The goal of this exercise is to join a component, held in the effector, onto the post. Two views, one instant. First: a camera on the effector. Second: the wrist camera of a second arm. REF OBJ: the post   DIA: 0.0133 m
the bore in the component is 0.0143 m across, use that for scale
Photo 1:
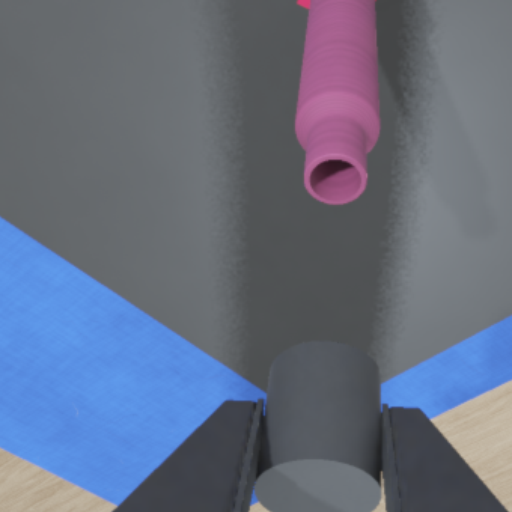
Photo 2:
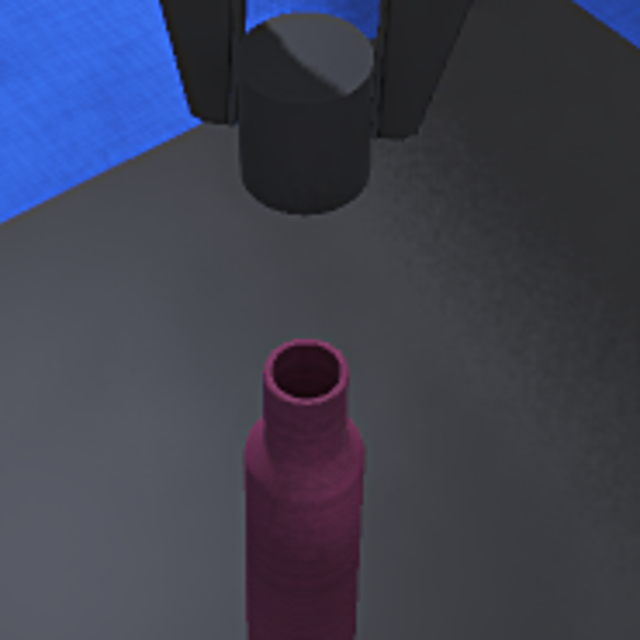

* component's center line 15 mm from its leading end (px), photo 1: [320, 458]
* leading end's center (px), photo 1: [325, 375]
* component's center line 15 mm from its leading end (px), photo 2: [304, 87]
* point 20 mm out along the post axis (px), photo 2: [308, 283]
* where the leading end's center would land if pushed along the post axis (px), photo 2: [301, 391]
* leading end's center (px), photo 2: [305, 168]
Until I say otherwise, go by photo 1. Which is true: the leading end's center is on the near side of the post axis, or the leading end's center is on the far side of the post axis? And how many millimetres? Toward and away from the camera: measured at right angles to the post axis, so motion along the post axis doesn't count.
far side, 4.0 mm
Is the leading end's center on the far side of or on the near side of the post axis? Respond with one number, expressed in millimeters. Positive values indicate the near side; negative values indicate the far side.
-4.0
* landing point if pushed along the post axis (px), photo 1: [333, 195]
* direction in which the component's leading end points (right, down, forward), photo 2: [0.00, 0.79, 0.62]
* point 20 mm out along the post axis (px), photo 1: [332, 244]
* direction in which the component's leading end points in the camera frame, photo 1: [0.03, -0.65, 0.76]
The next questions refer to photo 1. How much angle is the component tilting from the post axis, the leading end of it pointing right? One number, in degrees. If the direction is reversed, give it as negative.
1
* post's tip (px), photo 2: [306, 370]
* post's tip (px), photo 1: [335, 180]
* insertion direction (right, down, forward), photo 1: [0.01, -0.63, 0.78]
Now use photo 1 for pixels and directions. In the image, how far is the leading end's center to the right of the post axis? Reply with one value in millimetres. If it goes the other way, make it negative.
-0.3
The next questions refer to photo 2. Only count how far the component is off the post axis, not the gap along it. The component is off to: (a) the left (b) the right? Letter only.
a
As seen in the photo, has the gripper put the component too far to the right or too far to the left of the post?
It has put it too far to the left.
